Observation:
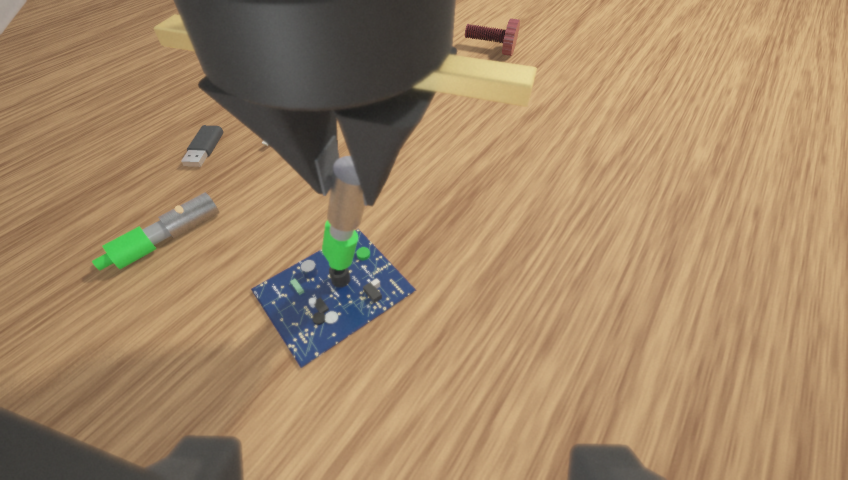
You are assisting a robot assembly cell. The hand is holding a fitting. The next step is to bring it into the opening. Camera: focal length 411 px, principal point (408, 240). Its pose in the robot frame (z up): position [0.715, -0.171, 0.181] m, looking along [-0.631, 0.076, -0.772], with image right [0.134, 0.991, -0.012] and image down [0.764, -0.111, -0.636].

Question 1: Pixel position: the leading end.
(335, 263)
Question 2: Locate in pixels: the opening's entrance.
(338, 269)
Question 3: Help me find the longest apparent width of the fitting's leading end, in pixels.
13 px
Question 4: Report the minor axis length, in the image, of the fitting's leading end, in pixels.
11 px
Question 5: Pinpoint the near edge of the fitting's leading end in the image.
(336, 269)
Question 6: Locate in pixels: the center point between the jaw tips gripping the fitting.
(352, 188)
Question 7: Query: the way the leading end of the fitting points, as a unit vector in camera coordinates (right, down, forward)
[-0.24, 0.55, 0.80]
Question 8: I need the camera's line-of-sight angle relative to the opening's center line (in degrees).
37°
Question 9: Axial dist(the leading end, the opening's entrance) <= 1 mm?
No
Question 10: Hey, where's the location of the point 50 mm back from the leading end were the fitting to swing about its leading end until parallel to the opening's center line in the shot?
(316, 188)
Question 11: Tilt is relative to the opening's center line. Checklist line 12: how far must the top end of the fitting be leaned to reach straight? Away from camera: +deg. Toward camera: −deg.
9°
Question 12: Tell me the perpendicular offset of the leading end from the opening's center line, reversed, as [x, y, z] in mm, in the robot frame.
[-1.1, 0.6, 0.0]
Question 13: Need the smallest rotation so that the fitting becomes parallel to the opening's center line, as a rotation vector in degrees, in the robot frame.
[14, -6, 0]
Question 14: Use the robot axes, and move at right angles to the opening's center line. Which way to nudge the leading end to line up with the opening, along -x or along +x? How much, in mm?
-x, 1 mm
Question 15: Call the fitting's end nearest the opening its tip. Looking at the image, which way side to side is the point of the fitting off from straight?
Left
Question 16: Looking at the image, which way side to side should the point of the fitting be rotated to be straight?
Right
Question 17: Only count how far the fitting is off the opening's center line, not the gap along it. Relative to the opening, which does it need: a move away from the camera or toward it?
away
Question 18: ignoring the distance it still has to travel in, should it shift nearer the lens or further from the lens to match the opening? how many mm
further from the lens, 1 mm
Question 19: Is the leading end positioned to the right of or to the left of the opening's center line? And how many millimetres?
Left, 1 mm
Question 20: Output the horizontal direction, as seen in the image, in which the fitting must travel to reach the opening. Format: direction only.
right
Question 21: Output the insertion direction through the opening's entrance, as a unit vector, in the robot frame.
[0.00, 0.00, -1.00]
